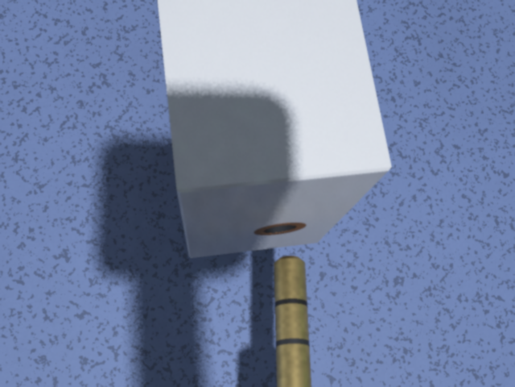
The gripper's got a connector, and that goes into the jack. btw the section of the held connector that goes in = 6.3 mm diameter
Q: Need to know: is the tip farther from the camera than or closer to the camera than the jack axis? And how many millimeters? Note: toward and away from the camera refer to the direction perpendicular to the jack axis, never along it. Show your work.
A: Tip at [289, 259], jack at [280, 229]
Gap along the axis ≈ 6.6 mm
Pushed straight in, it lands at [284, 227]
Its miss has a component of 0.5 px closer to the camera
Scale that way ≈ 0.96 px/mm
Offset = 0.5 / 0.96 = 0.5 mm
=> 0.5 mm closer
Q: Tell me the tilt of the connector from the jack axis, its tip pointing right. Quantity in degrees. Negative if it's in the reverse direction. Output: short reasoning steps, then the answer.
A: Tip at [289, 259]
20 mm back along its center line: [293, 361]
If it were straight, that would be at [304, 362]
The difference has a component of 11.3 px left
At about 5.28 px/mm, that's 11.3 / 5.28 = 2.1 mm
Its back end leans asin(2.1 / 20) = 6° that way, so its tip points right
=> 6
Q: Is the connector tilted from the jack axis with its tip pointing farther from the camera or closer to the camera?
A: Farther
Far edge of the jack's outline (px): [280, 232]
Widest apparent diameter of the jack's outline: 34 px
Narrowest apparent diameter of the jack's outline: 7 px
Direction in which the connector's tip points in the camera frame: [-0.01, -0.89, 0.46]
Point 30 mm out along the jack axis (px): [302, 381]
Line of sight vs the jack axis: 79°
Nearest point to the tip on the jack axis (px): [284, 260]
